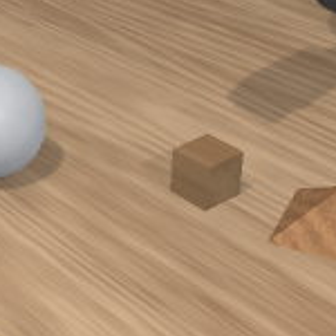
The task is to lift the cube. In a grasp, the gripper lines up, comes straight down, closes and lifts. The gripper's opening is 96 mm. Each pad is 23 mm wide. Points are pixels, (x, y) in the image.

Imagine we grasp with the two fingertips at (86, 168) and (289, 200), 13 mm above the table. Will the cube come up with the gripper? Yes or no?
No
